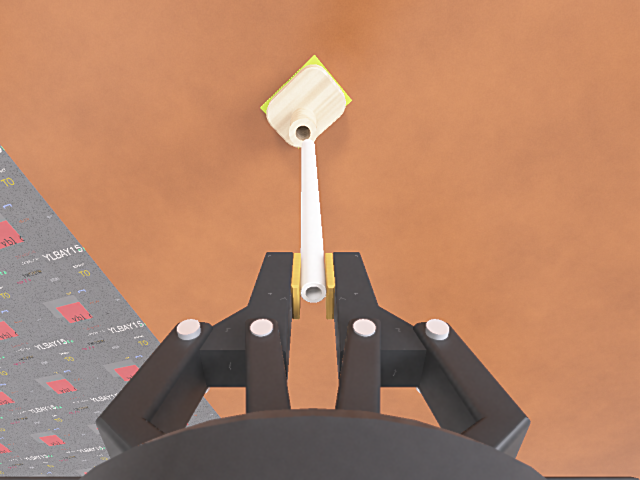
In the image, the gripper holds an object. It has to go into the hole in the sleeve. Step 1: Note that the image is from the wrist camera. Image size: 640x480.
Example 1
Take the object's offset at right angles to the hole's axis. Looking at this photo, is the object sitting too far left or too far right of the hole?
It's sitting too far right.

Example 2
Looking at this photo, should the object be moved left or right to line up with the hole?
It should be moved left.

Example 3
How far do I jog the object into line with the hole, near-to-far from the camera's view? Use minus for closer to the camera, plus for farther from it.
-3.5 mm
